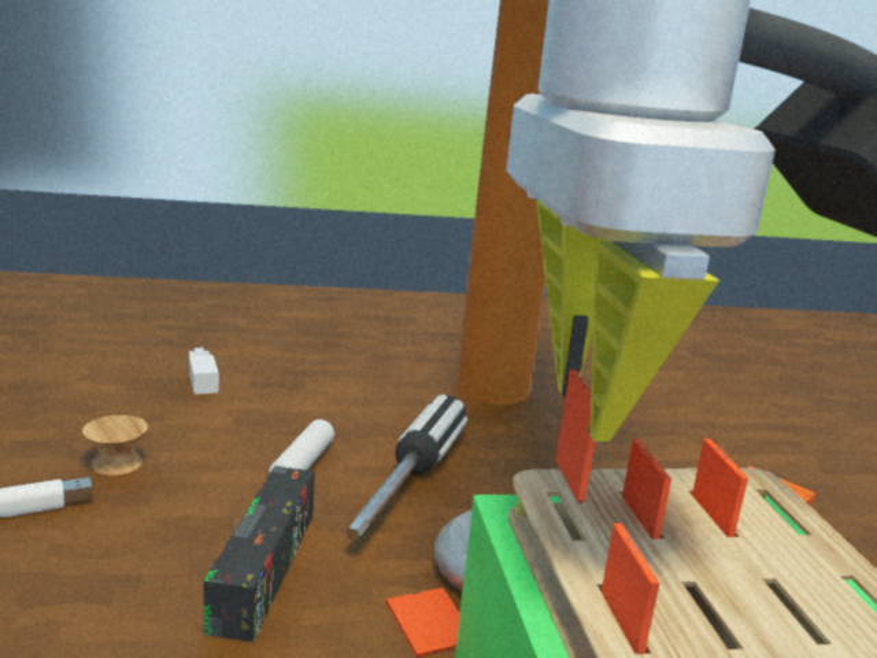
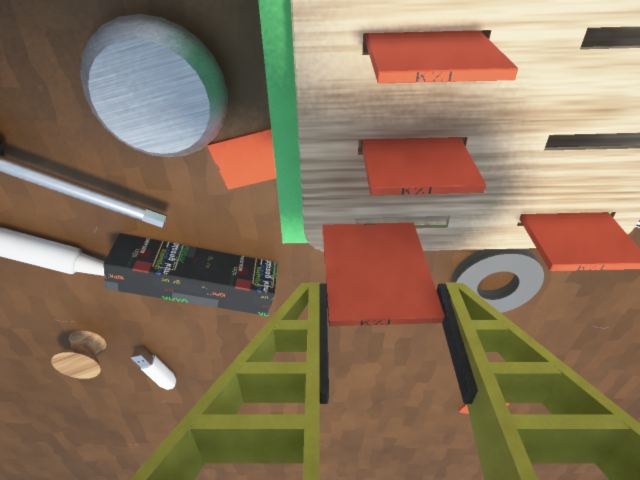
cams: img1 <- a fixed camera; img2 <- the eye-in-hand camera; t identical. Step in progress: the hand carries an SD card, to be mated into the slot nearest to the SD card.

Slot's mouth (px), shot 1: [565, 515]
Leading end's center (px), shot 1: [569, 481]
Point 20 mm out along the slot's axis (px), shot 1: [575, 455]
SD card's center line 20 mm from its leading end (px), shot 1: [579, 423]
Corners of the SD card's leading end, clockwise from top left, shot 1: [555, 460], [561, 460], [584, 503], [577, 503]
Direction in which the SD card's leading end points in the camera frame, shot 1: [-0.09, 0.93, 0.36]
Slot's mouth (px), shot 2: [401, 222]
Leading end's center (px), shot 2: [367, 226]
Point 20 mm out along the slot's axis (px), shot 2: [414, 273]
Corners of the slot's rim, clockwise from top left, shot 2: [355, 217], [450, 215], [447, 227], [354, 229]
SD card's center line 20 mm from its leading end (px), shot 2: [378, 280]
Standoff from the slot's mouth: 5.6 mm
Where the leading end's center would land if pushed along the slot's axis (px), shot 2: [365, 213]
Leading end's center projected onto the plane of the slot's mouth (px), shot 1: [566, 497]
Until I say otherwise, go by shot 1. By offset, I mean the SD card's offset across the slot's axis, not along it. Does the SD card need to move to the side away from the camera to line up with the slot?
No
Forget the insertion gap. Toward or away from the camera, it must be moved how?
Toward the camera
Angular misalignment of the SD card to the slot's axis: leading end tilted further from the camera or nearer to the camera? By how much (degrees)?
1° further
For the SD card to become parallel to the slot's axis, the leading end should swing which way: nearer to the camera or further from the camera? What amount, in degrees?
1° nearer
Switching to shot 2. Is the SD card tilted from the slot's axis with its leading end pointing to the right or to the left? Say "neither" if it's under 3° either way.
neither
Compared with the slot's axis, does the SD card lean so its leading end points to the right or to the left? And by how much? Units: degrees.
2° left
